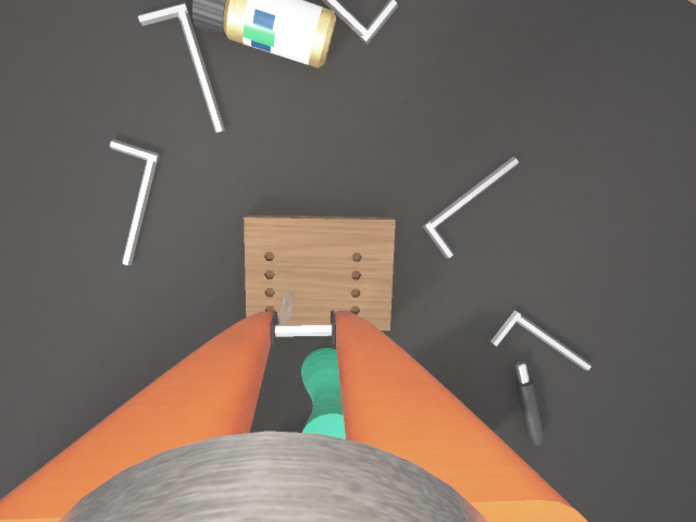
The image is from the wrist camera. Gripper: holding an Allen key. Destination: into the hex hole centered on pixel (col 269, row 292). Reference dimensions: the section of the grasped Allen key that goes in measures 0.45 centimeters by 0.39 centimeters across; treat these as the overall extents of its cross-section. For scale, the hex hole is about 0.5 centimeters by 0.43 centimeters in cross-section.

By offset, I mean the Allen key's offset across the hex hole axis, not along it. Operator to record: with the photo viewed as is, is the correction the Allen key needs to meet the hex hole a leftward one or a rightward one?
Leftward

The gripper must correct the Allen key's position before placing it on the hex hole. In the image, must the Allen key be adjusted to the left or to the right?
To the left

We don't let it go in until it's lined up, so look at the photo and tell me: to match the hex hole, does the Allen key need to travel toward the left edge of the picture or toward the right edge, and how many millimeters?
Toward the left edge, 9.4 mm
